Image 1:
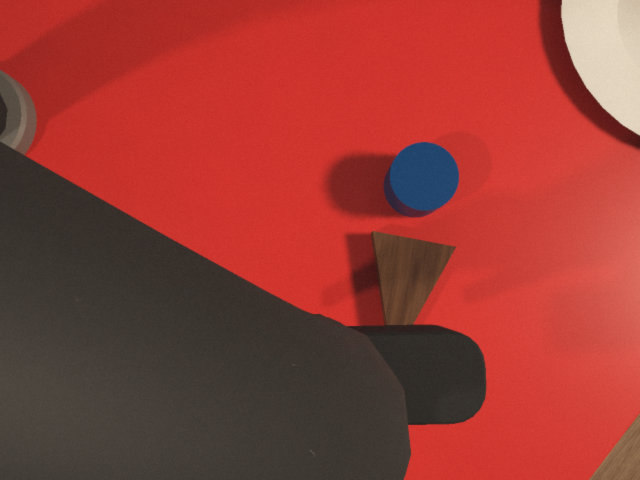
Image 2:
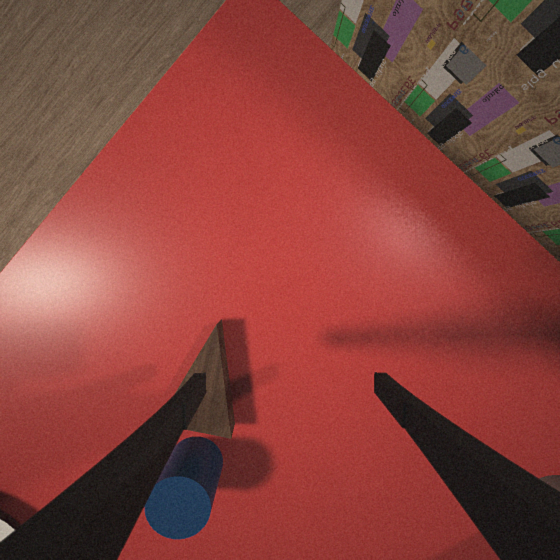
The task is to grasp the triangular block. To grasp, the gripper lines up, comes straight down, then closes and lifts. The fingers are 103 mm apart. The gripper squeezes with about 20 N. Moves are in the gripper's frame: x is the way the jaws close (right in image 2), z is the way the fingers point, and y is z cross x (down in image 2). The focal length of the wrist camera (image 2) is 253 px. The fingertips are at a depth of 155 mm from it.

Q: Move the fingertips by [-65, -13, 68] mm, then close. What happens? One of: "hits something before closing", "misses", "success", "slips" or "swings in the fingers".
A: success

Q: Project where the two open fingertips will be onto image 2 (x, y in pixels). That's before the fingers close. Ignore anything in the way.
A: [152, 333] and [270, 333]
